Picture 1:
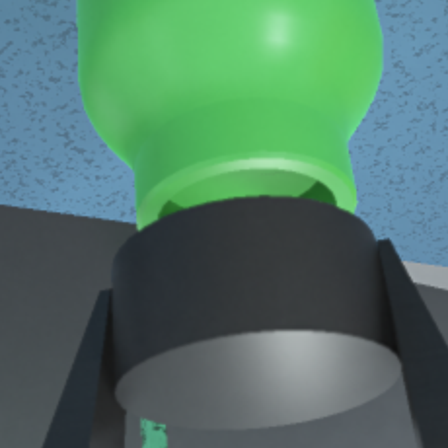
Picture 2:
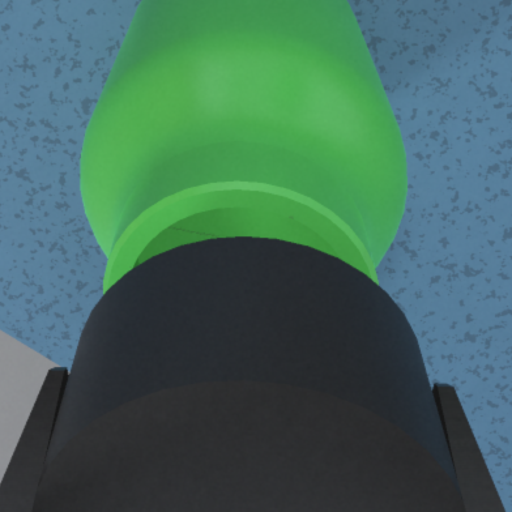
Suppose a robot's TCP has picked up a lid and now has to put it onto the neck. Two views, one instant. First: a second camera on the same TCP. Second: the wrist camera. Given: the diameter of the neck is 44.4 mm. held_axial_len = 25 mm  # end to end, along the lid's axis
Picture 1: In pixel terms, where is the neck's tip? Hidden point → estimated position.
(246,219)

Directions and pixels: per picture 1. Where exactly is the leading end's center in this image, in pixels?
(242,265)

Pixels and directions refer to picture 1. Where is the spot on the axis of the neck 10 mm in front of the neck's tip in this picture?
(251,263)

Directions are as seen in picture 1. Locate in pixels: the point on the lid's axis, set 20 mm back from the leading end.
(253,363)

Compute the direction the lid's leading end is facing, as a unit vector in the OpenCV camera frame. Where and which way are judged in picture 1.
[-0.05, -0.89, 0.45]

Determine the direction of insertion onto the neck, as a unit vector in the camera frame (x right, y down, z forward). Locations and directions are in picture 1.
[-0.05, -0.89, 0.45]

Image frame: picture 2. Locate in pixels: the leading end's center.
(247,381)

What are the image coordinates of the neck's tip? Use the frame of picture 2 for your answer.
(239,305)

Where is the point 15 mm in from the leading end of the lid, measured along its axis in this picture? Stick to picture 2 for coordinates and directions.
(247,475)

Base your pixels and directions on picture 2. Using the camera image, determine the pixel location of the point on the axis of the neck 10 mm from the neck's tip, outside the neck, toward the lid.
(239,352)

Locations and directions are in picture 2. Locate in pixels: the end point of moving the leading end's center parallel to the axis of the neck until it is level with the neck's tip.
(247,322)

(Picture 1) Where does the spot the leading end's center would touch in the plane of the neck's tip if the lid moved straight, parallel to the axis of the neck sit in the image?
(236,212)

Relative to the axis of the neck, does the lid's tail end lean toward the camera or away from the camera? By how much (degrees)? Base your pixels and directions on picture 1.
0 degrees

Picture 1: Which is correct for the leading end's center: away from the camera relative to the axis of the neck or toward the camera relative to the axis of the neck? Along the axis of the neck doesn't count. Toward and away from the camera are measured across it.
toward

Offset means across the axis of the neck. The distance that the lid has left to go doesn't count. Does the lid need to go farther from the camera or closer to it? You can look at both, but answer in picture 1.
Farther from the camera, by 3.2 mm.
